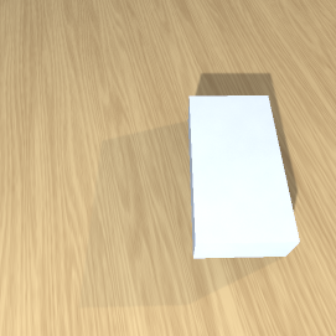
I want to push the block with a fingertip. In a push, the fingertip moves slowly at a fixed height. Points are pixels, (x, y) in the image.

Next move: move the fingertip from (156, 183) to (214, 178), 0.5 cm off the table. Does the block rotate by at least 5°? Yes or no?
No
